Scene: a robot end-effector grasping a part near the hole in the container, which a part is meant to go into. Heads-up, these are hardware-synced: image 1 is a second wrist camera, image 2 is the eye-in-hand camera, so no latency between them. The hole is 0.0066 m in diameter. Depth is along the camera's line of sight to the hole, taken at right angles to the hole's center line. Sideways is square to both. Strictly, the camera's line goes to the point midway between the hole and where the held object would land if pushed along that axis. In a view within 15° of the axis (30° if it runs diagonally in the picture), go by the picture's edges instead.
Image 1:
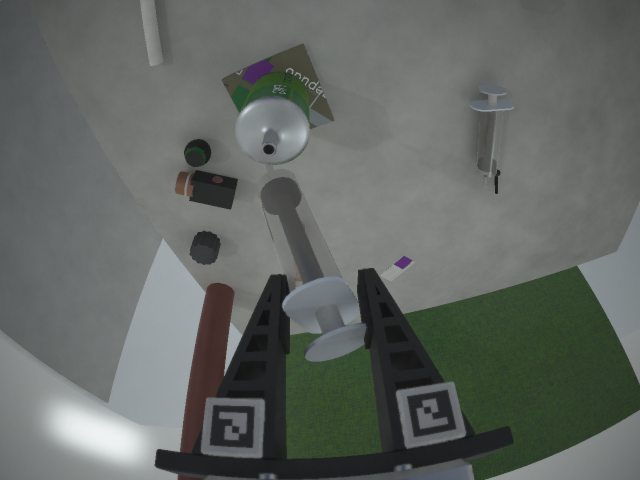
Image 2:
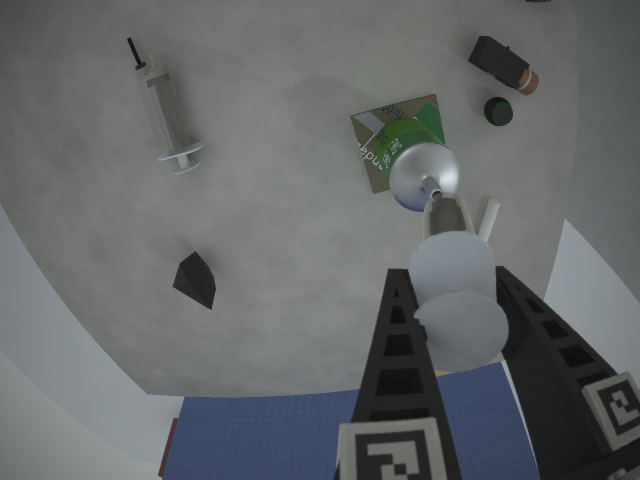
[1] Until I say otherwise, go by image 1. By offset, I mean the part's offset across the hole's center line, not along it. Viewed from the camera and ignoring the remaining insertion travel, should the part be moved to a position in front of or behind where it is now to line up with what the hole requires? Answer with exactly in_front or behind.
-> in_front
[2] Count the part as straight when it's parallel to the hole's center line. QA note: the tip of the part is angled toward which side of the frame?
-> Left
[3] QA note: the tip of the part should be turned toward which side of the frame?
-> Right
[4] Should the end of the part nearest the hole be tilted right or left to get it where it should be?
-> right
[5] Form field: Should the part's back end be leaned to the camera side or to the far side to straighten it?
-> The back end should be leaned 3° to the camera side.
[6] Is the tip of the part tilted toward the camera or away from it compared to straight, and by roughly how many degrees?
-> Toward the camera, 3°
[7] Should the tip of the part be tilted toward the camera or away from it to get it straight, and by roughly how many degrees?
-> Away from the camera, 3°
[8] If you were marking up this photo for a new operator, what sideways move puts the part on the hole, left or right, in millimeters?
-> Left, 1.4 mm
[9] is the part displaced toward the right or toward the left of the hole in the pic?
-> toward the right
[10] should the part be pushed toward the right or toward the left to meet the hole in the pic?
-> toward the left
